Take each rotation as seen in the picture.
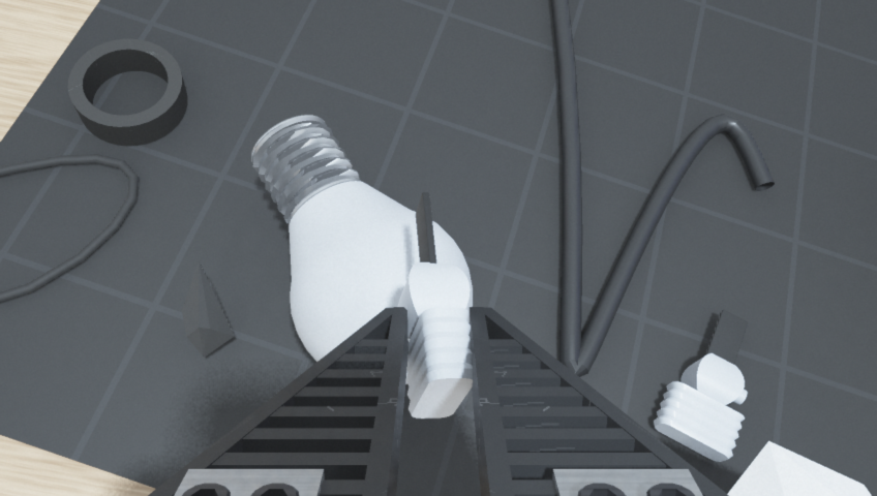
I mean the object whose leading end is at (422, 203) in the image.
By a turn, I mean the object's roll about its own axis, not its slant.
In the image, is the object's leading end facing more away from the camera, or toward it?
away
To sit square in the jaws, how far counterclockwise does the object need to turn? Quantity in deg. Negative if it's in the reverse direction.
12
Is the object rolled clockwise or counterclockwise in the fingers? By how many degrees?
clockwise, 12°
